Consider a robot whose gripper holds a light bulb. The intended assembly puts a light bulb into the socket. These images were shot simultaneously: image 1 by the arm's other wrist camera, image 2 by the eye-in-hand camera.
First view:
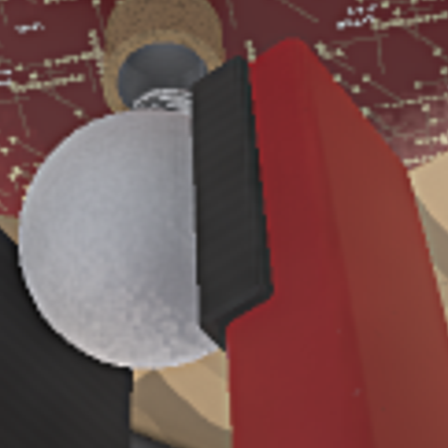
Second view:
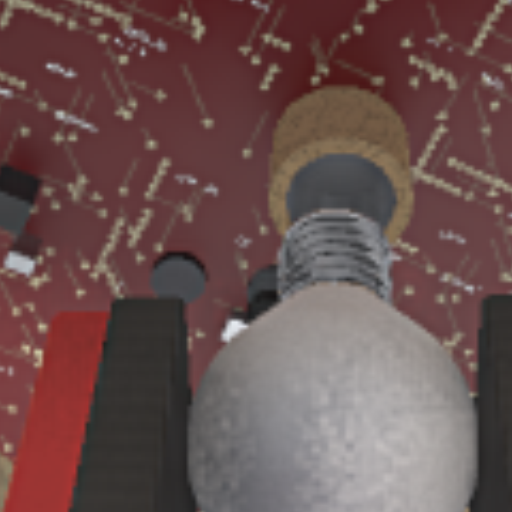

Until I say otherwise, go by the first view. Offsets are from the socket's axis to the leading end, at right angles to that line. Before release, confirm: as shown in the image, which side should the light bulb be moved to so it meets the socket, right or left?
Left

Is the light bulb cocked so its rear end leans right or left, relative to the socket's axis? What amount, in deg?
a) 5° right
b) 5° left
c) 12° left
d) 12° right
b

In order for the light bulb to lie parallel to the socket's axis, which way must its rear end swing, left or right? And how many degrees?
5° right

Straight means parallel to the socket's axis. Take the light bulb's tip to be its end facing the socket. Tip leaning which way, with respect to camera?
Away from the camera.
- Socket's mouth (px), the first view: (163, 83)
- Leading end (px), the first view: (171, 129)
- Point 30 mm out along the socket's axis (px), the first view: (163, 218)
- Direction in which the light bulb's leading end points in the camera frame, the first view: [0.12, -0.45, 0.89]
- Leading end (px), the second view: (335, 248)
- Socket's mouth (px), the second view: (341, 201)
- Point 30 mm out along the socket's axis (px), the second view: (343, 357)
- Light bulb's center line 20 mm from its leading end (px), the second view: (333, 384)
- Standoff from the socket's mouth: 11.2 mm
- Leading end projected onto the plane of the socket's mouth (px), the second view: (334, 196)
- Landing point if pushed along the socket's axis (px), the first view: (171, 84)
